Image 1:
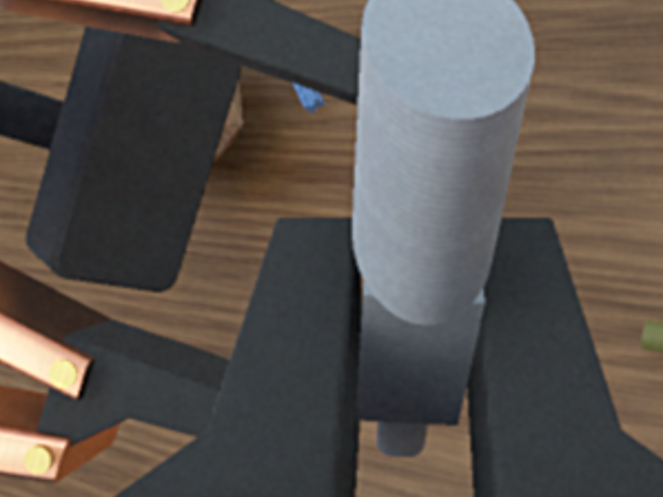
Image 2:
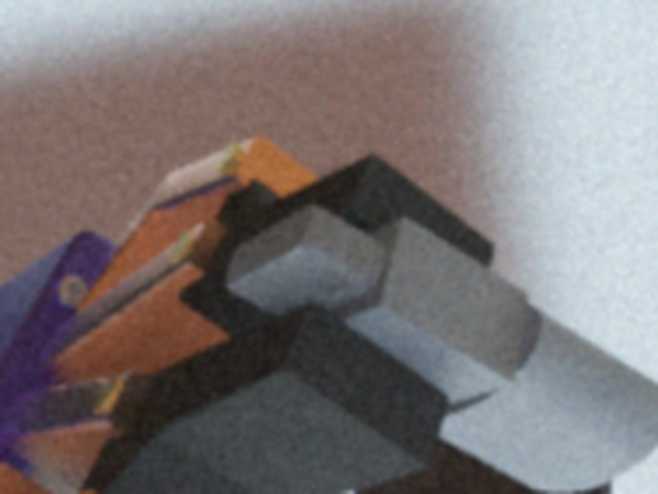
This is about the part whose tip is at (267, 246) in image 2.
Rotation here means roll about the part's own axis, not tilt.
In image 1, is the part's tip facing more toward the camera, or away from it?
Away
